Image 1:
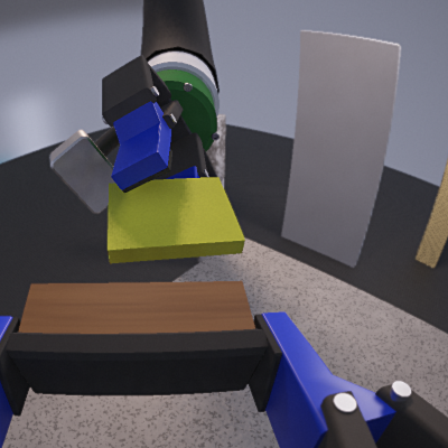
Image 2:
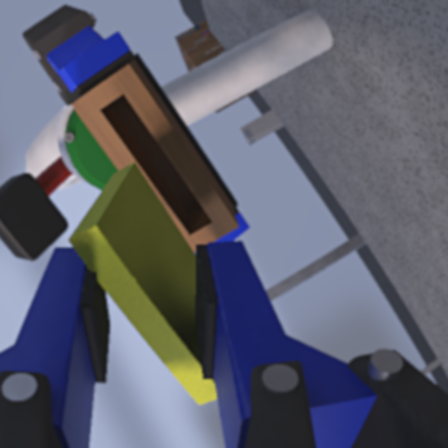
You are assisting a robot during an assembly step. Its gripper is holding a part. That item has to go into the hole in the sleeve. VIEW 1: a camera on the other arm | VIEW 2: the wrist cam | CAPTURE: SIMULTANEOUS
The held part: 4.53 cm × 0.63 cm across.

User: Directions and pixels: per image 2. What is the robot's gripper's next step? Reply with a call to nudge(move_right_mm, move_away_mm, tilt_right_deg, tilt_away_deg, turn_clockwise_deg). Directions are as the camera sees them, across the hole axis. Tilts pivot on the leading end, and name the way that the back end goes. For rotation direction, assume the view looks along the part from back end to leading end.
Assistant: nudge(-5.2, -12.9, 4, 1, -2)
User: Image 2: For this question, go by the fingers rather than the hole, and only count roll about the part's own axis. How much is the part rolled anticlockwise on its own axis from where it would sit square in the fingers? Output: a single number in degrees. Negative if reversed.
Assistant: +30
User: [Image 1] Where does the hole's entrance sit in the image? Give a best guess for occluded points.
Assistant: (137, 306)
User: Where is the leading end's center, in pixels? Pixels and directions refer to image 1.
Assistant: (177, 252)
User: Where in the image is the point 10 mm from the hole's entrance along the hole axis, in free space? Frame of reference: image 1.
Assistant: (137, 281)
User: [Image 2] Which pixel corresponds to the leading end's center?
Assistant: (171, 238)
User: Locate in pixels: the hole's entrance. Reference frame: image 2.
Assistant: (158, 168)
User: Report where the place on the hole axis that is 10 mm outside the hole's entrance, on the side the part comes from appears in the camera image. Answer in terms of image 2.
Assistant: (156, 179)
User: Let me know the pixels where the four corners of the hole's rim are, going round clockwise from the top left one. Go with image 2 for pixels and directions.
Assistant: (99, 109), (123, 93), (212, 222), (189, 235)
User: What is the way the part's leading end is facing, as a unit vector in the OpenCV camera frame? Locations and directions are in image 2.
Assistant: [0.06, -0.31, 0.95]
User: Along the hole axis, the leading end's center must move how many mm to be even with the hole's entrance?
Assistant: 19.0 mm
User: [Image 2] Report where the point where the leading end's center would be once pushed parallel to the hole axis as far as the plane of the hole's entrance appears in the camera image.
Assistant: (172, 209)
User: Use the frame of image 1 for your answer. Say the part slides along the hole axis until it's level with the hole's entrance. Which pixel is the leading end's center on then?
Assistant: (183, 296)
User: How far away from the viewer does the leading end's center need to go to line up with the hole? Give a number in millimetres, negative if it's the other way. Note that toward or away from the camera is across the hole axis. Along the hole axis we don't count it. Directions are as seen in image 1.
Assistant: +3.0
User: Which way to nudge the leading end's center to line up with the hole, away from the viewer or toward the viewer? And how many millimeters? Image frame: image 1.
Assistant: Away, 3.0 mm
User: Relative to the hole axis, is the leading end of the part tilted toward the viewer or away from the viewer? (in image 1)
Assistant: Away
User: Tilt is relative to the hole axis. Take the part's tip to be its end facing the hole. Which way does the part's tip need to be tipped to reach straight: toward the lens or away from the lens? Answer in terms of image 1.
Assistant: Toward the lens, by 3°.
